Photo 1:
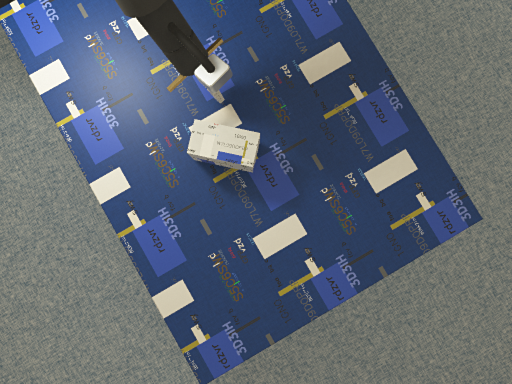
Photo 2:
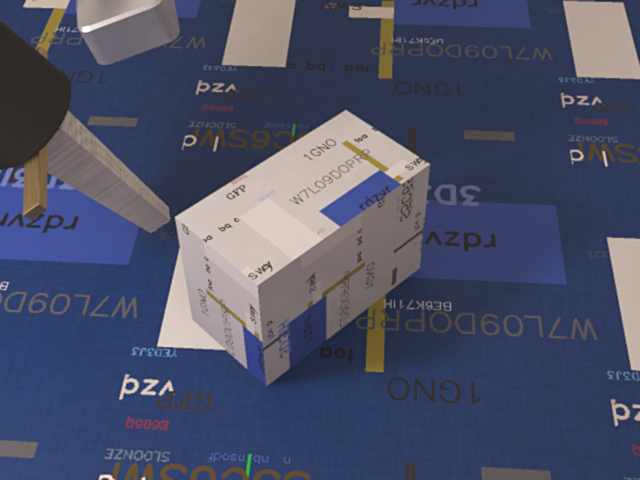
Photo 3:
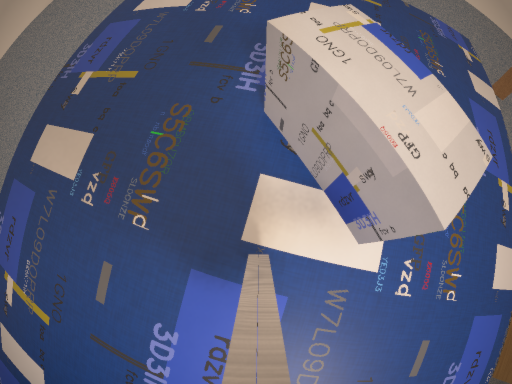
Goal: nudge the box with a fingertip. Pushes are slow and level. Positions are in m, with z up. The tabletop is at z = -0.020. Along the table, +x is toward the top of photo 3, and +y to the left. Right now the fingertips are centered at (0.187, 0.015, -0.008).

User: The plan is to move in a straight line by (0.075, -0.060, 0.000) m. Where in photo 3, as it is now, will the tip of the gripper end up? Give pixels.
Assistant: (347, 143)

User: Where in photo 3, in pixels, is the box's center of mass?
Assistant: (364, 123)

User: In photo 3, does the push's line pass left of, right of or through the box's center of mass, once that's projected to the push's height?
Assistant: Through it

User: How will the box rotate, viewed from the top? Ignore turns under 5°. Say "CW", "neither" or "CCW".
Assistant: neither
